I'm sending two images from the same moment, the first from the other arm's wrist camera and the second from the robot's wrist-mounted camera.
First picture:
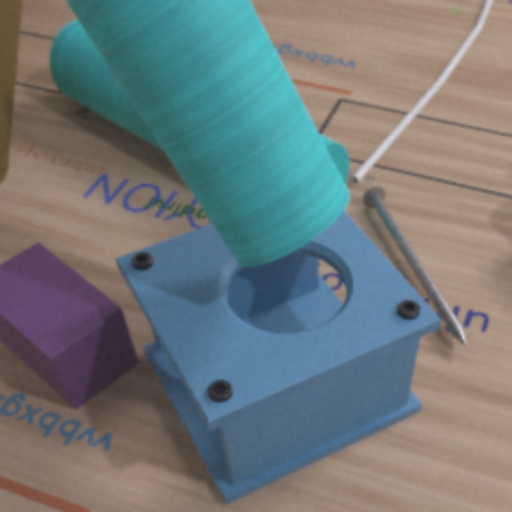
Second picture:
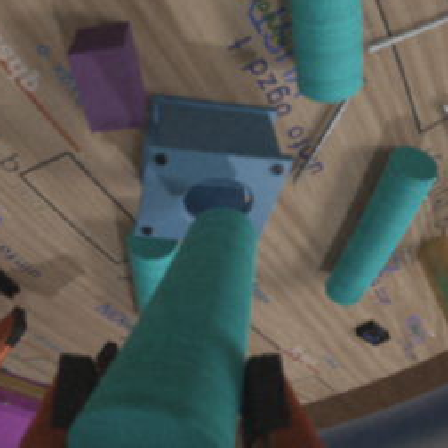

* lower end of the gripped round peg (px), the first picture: [291, 225]
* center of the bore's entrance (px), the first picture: [285, 283]
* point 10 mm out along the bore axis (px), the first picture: [284, 252]
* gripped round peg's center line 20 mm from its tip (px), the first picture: [243, 143]
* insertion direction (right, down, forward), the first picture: [0.01, 0.56, 0.83]
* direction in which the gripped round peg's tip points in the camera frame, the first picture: [0.48, 0.70, 0.53]
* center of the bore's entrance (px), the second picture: [216, 204]
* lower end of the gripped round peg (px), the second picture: [222, 239]
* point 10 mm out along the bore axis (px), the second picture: [218, 221]
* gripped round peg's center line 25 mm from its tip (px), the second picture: [215, 263]
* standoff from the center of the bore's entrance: 18.4 mm
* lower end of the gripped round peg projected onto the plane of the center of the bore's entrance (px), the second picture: [218, 207]
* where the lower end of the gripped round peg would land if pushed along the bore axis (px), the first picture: [293, 286]
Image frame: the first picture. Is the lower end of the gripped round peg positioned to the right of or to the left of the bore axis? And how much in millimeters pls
1.8 mm right
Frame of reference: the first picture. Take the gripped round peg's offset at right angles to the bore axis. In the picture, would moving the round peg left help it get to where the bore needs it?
Yes
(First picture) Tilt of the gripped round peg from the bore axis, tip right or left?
right
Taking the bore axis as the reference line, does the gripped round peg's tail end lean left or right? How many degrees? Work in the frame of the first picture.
27.7 degrees left
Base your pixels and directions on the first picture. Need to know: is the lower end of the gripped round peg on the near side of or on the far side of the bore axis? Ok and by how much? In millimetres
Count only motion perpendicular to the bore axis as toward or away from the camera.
1.0 mm to the near side
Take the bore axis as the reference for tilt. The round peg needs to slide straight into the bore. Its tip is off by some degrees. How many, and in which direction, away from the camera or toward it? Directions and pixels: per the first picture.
19.7 degrees, toward the camera.
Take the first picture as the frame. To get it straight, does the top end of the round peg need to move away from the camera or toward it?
Toward
